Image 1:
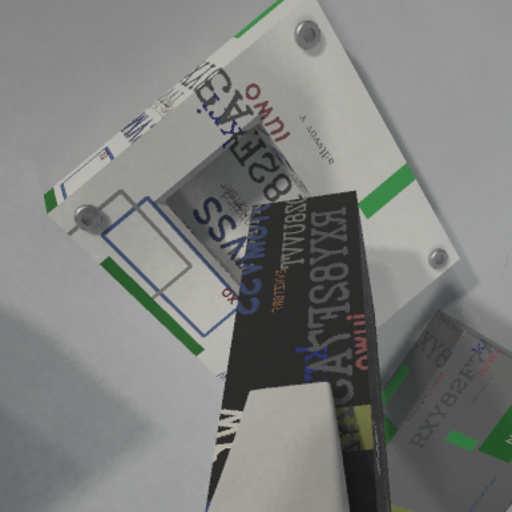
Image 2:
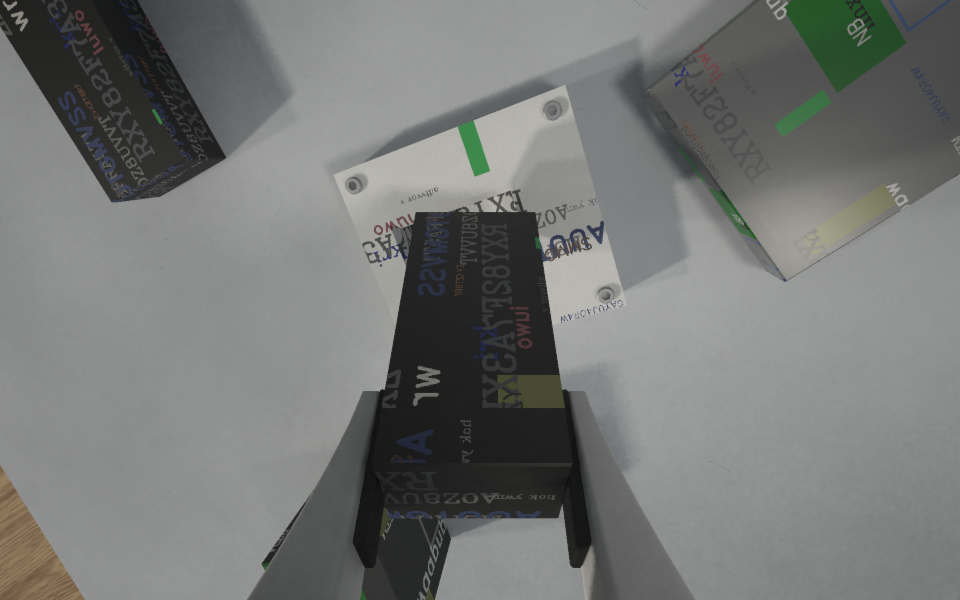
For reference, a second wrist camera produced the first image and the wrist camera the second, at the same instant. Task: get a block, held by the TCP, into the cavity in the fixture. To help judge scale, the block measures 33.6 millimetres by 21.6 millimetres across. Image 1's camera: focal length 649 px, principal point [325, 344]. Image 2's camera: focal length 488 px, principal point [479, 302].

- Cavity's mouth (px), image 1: [265, 229]
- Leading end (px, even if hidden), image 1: [318, 262]
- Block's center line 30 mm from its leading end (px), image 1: [316, 357]
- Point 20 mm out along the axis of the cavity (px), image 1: [296, 259]
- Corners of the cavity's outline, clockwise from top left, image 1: [165, 204], [263, 122], [351, 250], [268, 320]
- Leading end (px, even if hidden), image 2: [475, 242]
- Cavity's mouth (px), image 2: [466, 250]
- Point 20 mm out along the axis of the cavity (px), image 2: [454, 264]
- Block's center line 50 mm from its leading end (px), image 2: [474, 376]
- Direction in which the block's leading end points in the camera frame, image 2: [0.00, -0.69, 0.73]
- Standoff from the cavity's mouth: 15 mm
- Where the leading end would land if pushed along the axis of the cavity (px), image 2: [482, 233]
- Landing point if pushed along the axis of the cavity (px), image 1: [294, 240]
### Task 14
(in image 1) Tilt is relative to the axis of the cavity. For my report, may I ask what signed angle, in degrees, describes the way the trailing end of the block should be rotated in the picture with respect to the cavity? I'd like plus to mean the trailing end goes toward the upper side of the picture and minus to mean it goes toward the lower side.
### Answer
+14°
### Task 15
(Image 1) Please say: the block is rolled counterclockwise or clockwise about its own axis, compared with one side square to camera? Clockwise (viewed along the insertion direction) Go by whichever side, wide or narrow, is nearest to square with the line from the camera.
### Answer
Counterclockwise
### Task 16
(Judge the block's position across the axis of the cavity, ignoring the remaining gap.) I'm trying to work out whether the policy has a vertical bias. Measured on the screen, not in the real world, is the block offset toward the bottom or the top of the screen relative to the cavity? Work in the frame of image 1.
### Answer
Bottom
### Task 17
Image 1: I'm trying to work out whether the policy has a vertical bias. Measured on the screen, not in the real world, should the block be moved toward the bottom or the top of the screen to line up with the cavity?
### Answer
Top
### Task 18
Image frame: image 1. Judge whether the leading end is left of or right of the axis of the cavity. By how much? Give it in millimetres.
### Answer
Right, 7 mm
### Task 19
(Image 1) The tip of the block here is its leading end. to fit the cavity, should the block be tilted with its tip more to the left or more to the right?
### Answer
left
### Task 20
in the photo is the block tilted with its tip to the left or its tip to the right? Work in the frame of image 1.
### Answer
right
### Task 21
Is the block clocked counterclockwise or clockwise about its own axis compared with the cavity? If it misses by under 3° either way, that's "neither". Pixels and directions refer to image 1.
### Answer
Clockwise
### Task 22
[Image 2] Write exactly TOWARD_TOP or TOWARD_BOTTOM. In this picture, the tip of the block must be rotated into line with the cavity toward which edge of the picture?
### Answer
TOWARD_BOTTOM
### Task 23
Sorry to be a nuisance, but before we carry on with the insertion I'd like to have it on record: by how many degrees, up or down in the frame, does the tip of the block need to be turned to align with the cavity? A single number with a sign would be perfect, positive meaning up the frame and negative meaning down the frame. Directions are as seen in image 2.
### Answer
-26°
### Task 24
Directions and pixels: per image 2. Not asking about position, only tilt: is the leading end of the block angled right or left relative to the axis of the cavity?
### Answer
Left
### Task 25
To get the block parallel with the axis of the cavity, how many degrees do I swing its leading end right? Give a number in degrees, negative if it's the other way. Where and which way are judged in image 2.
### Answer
8
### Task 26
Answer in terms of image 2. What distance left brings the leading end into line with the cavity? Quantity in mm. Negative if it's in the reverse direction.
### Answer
5
